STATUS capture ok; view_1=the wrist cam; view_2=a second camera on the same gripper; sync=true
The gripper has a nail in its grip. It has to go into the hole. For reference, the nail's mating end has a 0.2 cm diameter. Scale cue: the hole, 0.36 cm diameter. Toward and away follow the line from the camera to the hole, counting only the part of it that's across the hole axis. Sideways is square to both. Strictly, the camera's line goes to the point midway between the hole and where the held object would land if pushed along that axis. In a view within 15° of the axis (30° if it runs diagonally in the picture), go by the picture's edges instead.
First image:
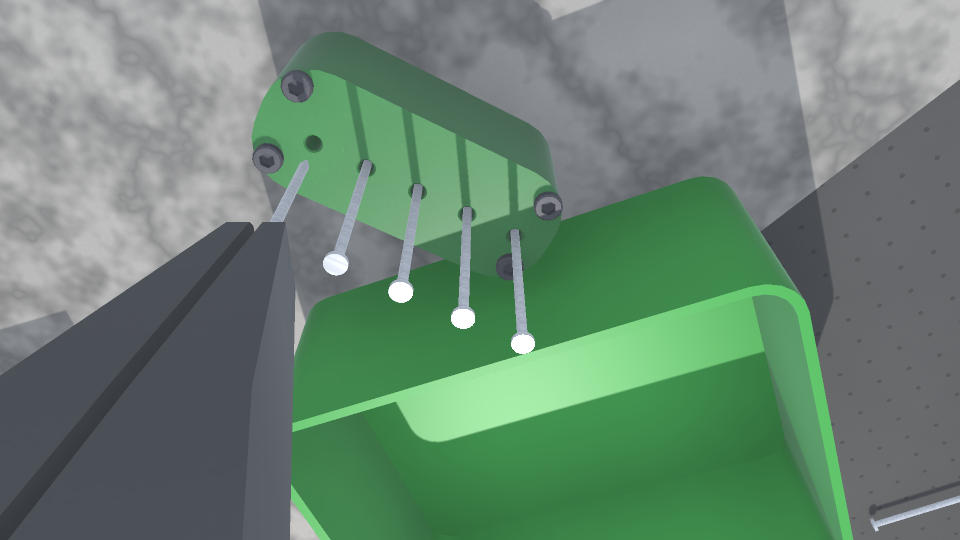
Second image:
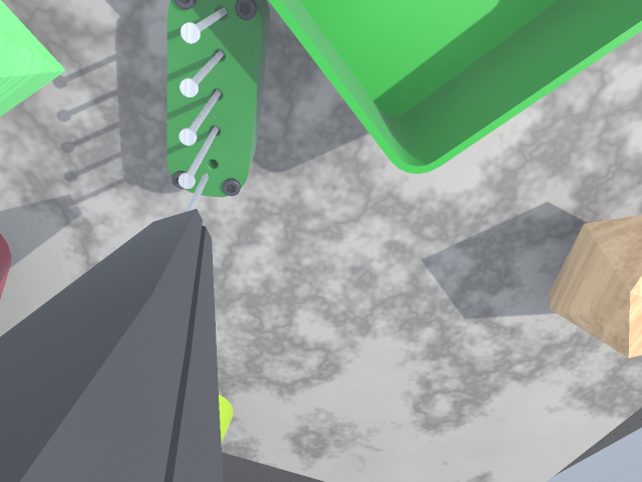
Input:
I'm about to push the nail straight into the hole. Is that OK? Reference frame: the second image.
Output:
Yes. It's lined up and straight, so push it straight in.
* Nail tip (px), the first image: (307, 160)
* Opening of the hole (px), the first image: (313, 143)
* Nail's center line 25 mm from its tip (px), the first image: (279, 215)
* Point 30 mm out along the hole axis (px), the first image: (282, 205)
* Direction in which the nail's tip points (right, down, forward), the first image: [0.01, -0.52, 0.86]
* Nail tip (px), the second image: (207, 173)
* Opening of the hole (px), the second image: (212, 164)
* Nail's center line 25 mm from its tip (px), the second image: (190, 208)
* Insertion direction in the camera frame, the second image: [0.00, -0.52, 0.85]
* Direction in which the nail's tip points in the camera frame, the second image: [0.00, -0.52, 0.85]
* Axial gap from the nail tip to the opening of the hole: 9 mm
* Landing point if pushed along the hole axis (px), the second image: (212, 163)
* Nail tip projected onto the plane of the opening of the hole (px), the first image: (315, 143)
